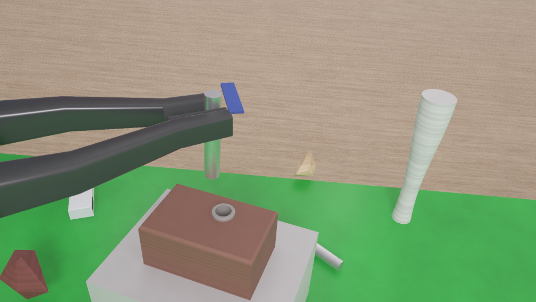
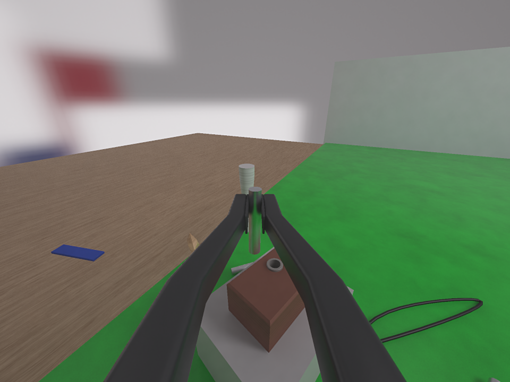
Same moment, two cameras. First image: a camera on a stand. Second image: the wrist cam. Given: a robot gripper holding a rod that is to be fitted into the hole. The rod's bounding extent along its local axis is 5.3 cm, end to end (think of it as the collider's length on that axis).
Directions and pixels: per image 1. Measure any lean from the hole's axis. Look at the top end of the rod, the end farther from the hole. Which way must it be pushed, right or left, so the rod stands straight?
Left
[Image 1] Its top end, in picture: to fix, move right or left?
left
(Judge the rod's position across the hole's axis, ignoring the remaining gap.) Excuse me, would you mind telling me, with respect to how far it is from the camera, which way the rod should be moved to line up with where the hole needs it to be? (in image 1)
Nearer the camera
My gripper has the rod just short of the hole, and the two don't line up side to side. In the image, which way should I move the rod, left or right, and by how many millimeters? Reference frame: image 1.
Right, 6.3 mm
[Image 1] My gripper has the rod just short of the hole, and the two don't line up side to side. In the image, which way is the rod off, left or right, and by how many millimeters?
Left, 6.3 mm
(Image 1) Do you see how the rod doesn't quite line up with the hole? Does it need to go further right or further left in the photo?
It needs to go further right.
